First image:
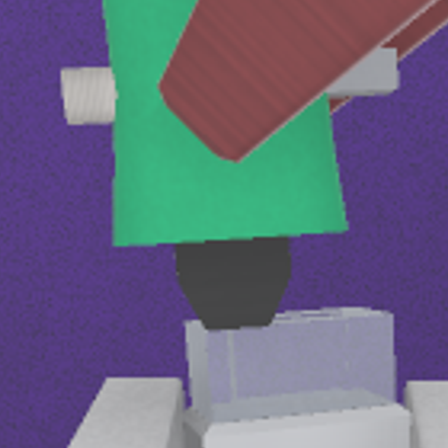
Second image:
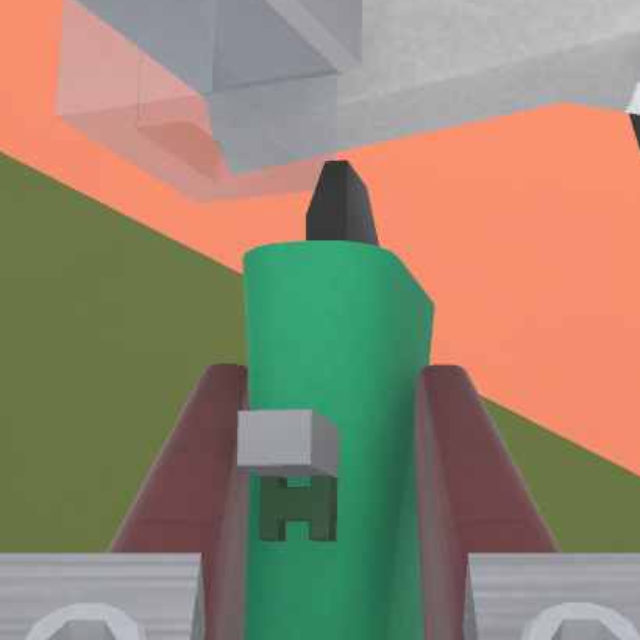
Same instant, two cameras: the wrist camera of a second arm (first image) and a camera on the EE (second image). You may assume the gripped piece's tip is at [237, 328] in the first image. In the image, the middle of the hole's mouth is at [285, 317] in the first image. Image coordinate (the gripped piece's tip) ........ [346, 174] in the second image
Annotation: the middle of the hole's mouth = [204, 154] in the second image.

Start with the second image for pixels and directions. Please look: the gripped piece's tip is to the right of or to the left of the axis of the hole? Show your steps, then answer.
Tip at [346, 174], hole at [204, 154]
Gap along the axis ≈ 0.2 mm
Pushed straight in, it lands at [346, 173]
Its miss has a component of 142.8 px right
Scale that way ≈ 12.89 px/mm
Offset = 142.8 / 12.89 = 11.1 mm
Answer: Right

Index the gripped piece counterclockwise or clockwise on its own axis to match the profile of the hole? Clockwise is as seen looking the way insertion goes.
Counterclockwise

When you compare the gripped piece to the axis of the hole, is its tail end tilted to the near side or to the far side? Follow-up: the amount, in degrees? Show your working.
If it were straight, the gripped piece would be seen about 71° from end-on
It's seen about 71° from end-on
Its tail end leans 71 - 71 = 0°
Answer: 0 degrees

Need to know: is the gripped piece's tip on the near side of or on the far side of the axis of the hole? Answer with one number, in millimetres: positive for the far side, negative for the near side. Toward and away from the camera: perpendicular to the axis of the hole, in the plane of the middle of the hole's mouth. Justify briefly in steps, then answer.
The second image: tip at [346, 174], hole at [204, 154]
The first image: tip at [237, 328], hole at [285, 317]
Let g be the gap along the axis, d the offset away from the second image's camera, and s the offset to the right in the second image
s ≈ 11.1 mm
In the second image it looks 0.9 mm out along the axis: 0.94 g + 0.34 d - 0.02 s = 0.9
In the first image it looks -5.1 mm across the axis (right is positive): -0.98 d - 0.2 s = -5.1
Solving: g = 0.1 mm, d = 2.9 mm
Answer: +2.9

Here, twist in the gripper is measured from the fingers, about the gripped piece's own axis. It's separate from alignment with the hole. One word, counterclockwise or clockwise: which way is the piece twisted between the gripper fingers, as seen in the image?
counterclockwise

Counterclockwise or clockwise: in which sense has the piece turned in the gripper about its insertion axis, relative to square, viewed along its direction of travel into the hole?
Counterclockwise
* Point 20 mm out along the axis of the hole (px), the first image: [274, 127]
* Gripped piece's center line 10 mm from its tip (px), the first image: [230, 227]
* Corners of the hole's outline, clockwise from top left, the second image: [131, 128], [188, 120], [270, 178], [217, 184]
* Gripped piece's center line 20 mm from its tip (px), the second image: [341, 425]
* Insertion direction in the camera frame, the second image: [0.02, -0.98, 0.22]
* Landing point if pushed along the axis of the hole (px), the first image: [237, 329]

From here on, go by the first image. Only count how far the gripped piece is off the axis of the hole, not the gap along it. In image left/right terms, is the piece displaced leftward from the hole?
Yes

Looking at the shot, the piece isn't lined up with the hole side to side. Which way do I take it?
Right
